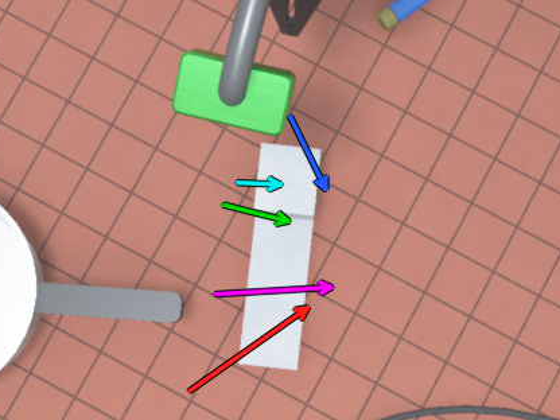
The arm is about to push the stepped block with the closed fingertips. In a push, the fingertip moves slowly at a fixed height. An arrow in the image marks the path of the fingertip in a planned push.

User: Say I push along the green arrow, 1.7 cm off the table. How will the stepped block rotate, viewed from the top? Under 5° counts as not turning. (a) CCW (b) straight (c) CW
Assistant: c
